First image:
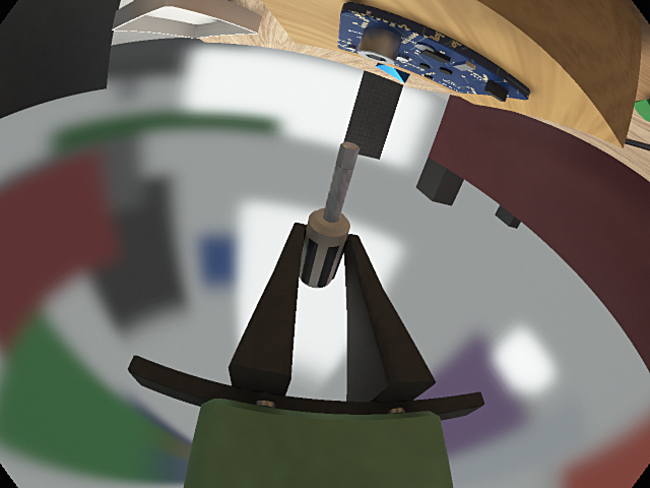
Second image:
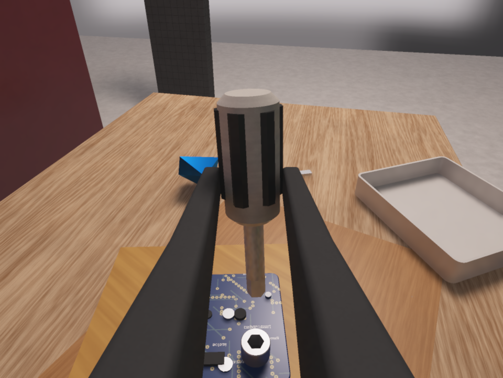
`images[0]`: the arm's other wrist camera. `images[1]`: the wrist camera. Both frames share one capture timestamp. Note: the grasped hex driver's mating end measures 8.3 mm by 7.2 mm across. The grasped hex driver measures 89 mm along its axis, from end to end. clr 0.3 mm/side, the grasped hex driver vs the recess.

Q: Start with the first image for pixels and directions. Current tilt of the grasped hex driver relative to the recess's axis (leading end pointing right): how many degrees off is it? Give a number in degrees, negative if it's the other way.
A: -0.9

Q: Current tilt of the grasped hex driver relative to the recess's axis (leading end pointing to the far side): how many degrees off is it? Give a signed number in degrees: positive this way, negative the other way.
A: -9.8

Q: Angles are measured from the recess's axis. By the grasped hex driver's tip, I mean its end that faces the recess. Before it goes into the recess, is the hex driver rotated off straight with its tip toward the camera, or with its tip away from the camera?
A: It's rotated with its tip toward the camera.

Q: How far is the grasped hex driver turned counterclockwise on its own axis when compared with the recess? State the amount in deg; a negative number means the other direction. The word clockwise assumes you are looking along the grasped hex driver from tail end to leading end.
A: -1.8
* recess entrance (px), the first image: (376, 57)
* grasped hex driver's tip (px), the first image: (350, 144)
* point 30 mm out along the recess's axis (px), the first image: (356, 125)
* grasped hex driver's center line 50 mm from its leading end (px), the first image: (326, 232)
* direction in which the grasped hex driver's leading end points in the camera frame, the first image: [0.20, -0.70, -0.68]
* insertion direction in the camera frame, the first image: [0.24, -0.80, -0.55]
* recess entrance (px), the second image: (255, 341)
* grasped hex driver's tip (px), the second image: (256, 292)
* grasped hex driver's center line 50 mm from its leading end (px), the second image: (252, 193)
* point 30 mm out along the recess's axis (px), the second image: (256, 304)
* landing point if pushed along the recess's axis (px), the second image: (255, 341)
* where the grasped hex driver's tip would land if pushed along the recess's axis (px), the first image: (376, 57)
